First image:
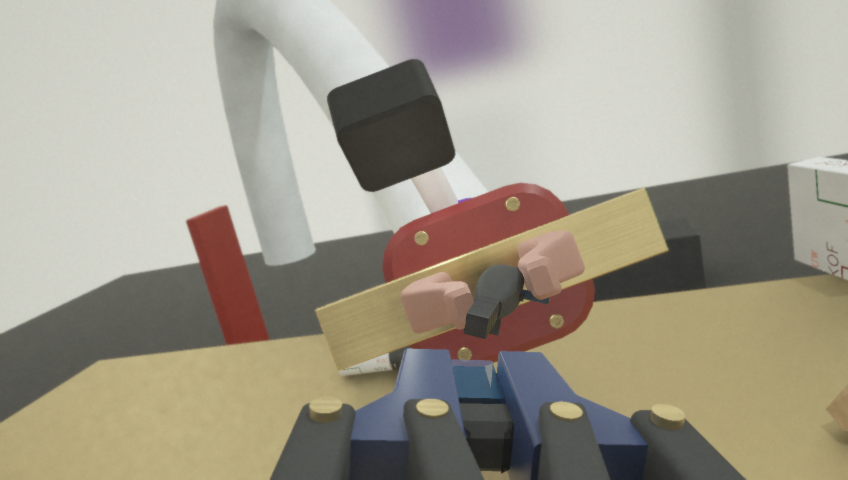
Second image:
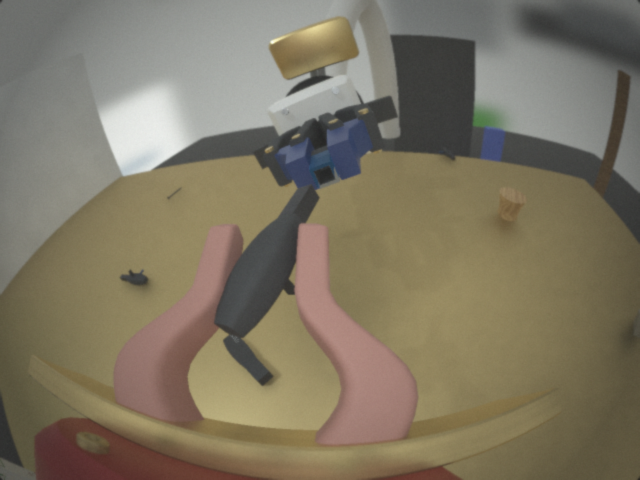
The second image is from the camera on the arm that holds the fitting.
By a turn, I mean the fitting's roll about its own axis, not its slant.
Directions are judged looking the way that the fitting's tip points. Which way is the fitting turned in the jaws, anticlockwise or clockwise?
Anticlockwise
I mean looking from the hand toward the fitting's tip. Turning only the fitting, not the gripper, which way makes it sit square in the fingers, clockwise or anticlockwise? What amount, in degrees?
Clockwise, 30°
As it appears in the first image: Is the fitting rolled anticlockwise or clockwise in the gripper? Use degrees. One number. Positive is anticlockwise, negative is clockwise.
-30
